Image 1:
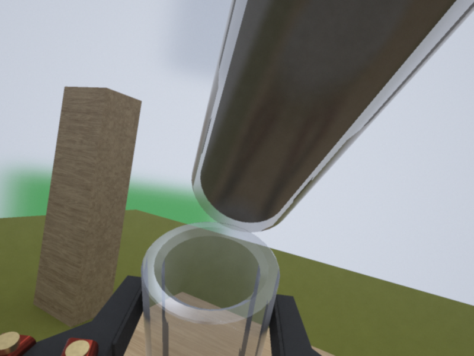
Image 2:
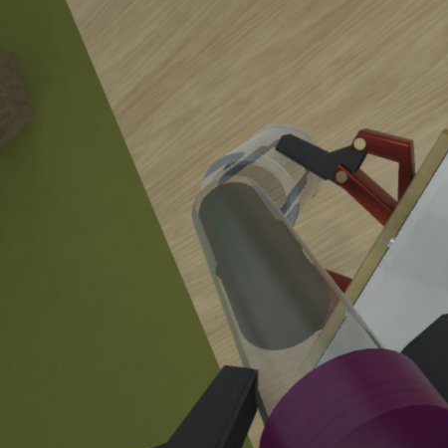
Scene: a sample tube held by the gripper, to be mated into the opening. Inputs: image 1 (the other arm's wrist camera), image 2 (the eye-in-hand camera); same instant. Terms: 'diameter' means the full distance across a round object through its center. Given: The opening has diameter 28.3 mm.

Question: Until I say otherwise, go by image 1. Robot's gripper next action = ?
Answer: Swing the sample tube's tail end 10° left and 28° away from the camera, pivoting on its tip. Shift the sample tube 5.9 mm left. Then guide it straight in.
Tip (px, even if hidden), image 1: [243, 184]
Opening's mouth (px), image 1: [212, 262]
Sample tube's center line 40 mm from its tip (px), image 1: [321, 35]
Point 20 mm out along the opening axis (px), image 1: [217, 203]
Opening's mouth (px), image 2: [249, 200]
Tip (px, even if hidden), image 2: [232, 211]
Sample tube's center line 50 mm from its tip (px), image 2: [271, 282]
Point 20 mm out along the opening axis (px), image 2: [231, 218]
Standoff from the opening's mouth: 26.2 mm
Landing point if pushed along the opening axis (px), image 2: [255, 188]
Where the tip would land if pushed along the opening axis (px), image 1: [232, 264]
